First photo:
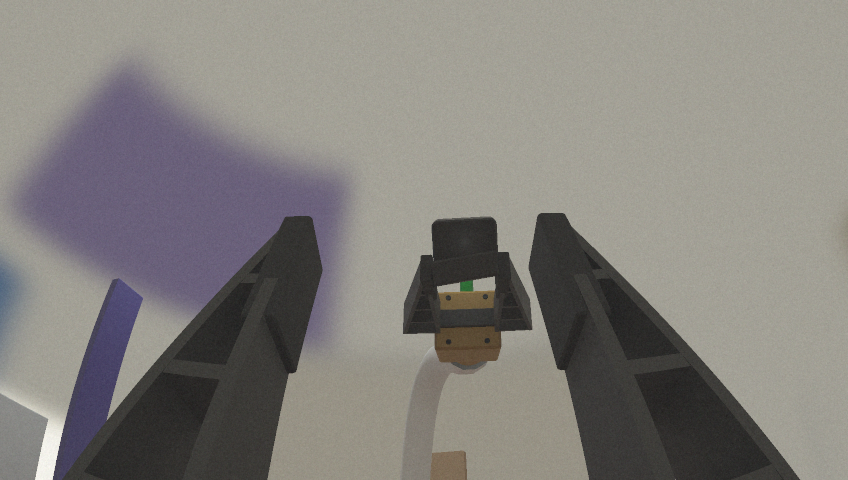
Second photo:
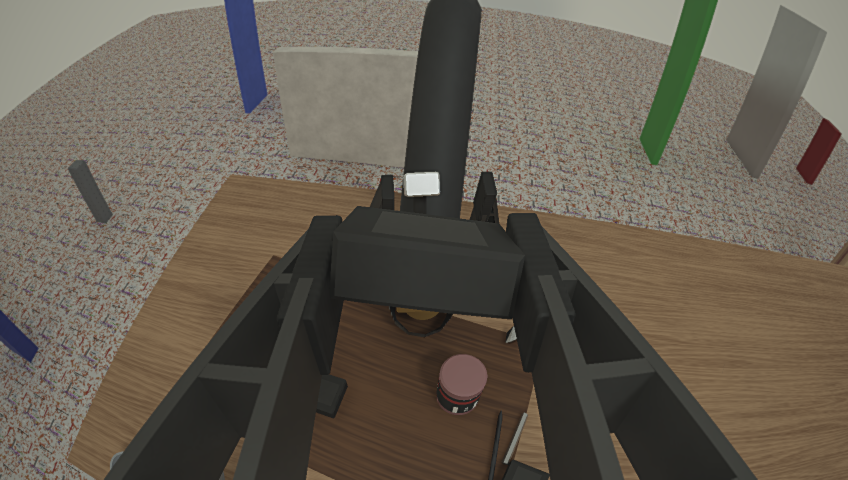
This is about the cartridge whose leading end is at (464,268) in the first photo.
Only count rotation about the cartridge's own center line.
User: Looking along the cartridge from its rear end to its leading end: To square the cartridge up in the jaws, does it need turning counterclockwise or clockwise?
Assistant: Counterclockwise
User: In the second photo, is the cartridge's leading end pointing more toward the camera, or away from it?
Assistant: Away
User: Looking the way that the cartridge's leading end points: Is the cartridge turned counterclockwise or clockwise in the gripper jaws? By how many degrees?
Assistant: Clockwise, 8 deg
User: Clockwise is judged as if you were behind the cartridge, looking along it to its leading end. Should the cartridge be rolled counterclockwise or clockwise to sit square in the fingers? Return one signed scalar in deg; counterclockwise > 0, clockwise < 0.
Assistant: 8
